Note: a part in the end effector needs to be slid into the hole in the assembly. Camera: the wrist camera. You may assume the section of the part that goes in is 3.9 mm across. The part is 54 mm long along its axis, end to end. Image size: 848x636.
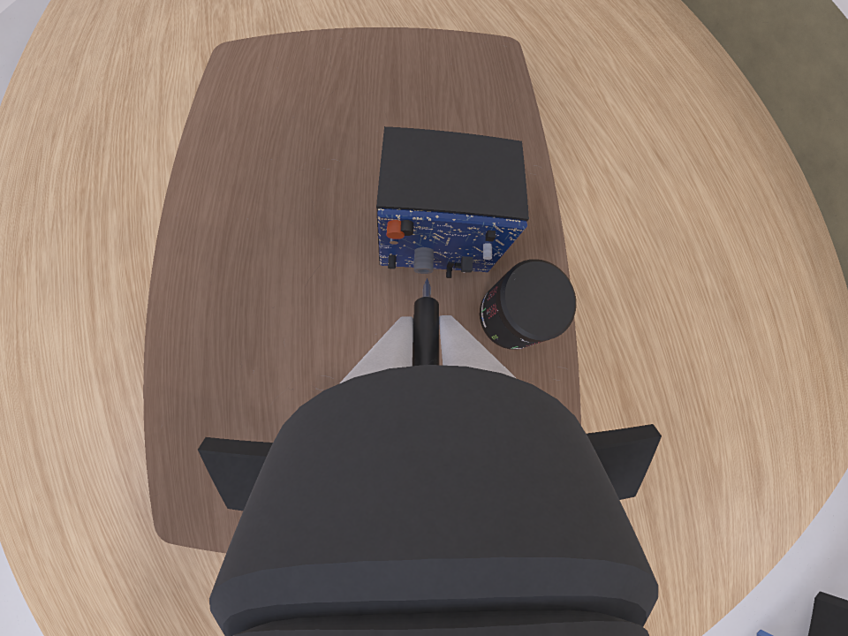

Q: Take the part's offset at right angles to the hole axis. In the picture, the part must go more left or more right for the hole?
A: More left
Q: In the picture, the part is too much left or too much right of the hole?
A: Too much right
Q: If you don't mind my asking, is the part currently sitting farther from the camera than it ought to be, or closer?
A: closer
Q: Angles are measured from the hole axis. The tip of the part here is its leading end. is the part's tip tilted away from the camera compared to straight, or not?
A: yes
